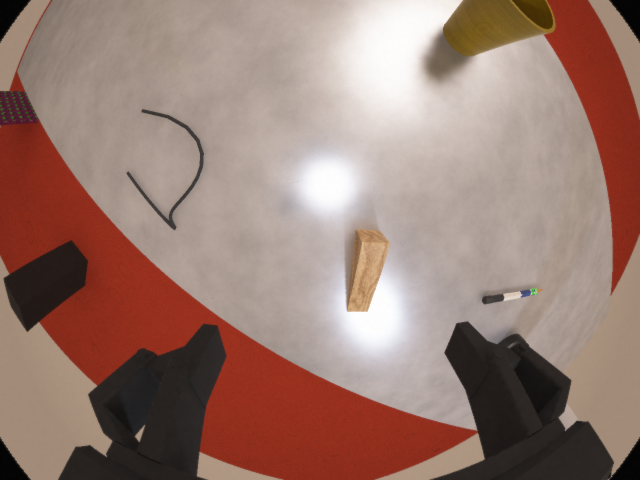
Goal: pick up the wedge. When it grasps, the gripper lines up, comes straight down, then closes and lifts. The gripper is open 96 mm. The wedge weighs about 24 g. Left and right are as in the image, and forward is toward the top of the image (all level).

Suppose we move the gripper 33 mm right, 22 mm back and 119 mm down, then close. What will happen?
It's held firmly, and lifts cleanly.

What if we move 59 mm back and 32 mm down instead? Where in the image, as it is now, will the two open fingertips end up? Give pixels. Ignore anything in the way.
(259, 372) and (403, 370)

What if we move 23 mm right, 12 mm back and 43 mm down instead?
(290, 308) and (446, 303)
